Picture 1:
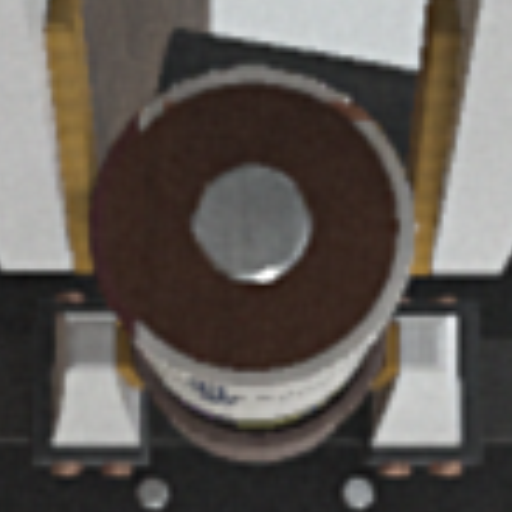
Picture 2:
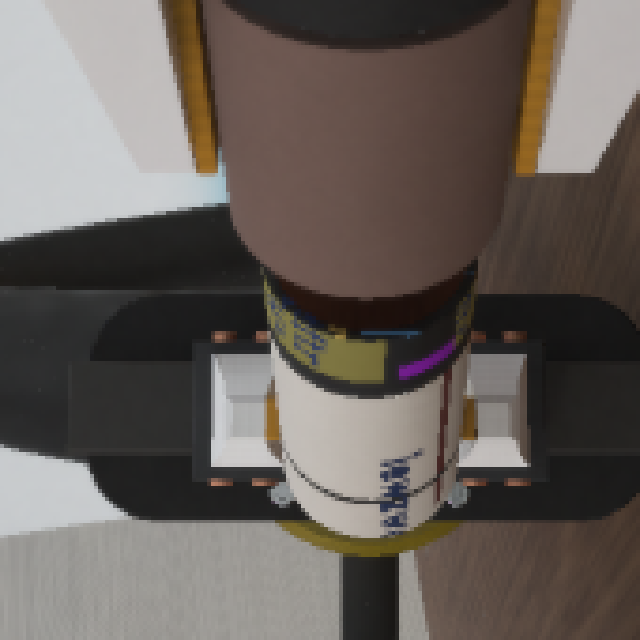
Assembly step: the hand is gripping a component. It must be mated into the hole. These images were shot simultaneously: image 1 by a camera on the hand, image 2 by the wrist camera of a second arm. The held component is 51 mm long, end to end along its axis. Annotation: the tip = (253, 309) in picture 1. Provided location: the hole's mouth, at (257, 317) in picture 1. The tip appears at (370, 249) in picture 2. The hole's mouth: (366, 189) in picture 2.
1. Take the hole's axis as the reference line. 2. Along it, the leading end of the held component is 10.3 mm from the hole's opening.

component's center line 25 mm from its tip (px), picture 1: (252, 274)
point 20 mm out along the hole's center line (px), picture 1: (258, 293)
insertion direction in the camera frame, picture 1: [-0.01, 0.16, 0.99]
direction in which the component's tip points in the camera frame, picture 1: [-0.01, 0.16, 0.99]
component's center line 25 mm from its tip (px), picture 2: (370, 365)
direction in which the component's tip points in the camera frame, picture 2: [0.00, -0.67, -0.75]
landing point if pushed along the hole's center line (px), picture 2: (370, 192)
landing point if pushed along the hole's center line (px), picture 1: (253, 321)

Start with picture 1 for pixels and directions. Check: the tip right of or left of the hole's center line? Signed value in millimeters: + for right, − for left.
-0.5

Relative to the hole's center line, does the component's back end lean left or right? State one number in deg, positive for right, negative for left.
0
